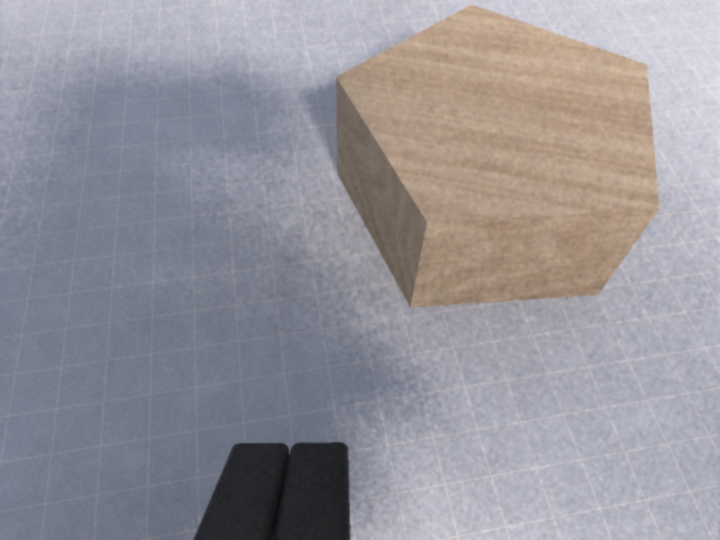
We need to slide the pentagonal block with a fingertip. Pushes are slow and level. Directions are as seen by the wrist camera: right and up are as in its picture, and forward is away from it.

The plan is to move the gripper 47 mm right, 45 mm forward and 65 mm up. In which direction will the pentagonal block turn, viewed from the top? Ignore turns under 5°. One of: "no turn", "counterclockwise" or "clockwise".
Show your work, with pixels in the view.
The push goes from (290, 475) to (482, 176).
In the view, it goes mostly up.
The center of mass is at (491, 157). Projected to the push's height, it's at (486, 172).
The push's line passes through the center of mass.
Pushing up, through the center of mass, slides it with almost no turn.
Answer: no turn

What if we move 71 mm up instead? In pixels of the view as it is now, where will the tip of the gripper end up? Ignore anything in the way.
(290, 109)
